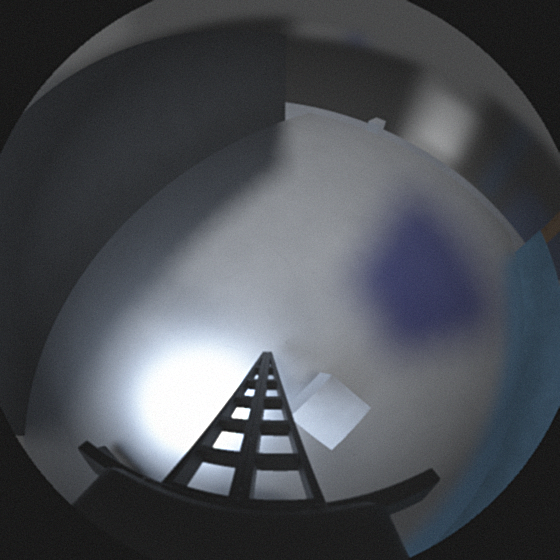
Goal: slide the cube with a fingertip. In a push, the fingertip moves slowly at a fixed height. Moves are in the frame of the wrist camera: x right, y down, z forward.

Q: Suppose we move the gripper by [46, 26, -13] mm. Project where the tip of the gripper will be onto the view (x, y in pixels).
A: [326, 389]

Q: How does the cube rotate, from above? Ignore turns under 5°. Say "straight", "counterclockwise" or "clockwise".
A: clockwise

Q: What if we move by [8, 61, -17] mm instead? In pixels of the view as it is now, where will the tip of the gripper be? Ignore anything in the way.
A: [278, 426]

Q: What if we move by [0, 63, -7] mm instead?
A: [268, 420]

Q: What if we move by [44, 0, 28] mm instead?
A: [316, 342]

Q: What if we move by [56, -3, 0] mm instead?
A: [338, 348]

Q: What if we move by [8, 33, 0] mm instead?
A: [277, 389]

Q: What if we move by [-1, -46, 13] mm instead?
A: [266, 295]

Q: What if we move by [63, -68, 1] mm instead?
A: [347, 267]
